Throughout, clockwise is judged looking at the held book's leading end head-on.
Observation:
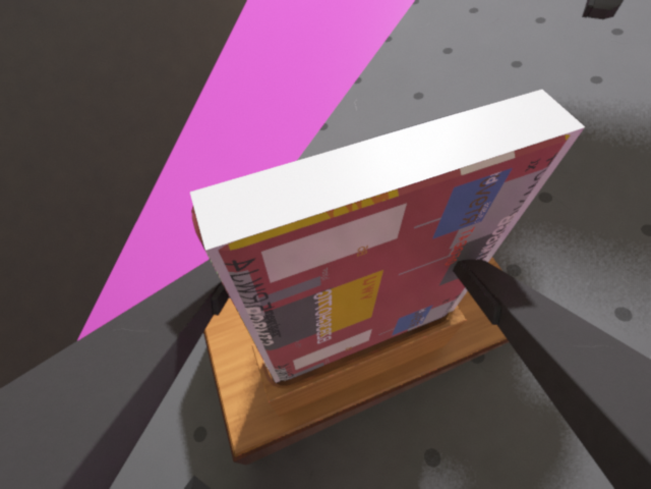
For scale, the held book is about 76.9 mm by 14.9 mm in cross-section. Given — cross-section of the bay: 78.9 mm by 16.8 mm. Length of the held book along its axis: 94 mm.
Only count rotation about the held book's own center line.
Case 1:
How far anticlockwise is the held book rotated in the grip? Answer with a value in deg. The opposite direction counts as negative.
-24

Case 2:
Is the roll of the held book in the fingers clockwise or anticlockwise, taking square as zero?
clockwise
